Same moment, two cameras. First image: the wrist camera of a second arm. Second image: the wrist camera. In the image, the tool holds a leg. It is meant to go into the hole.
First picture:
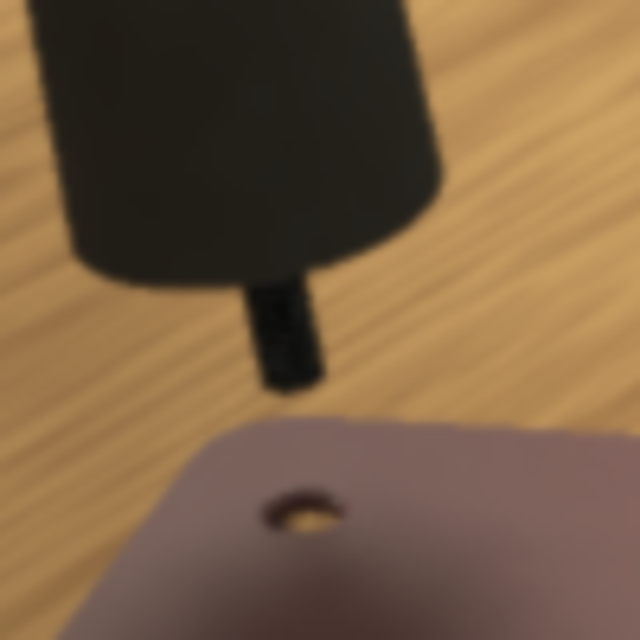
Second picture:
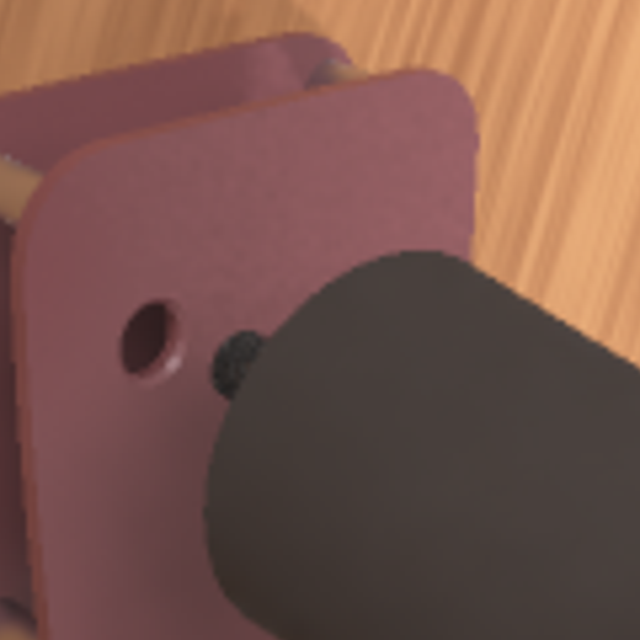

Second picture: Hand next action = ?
Tilt the leg's tail end 6.0° toward the top of the picture, pivoting on its tip. Move the leg 1.5 mm toward the bottom of the picture and 1.5 mm further from the camera. Then guide it straight in.
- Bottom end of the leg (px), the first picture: x=294, y=379
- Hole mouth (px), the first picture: x=303, y=510
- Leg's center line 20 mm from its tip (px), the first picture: x=250, y=171
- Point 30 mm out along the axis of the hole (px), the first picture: x=272, y=192
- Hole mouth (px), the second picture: x=154, y=342
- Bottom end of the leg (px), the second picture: x=237, y=362
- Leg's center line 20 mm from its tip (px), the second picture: x=395, y=464
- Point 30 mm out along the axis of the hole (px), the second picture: x=397, y=456
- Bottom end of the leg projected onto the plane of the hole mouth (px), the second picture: x=150, y=321
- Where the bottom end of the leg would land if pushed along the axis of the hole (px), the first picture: x=305, y=499
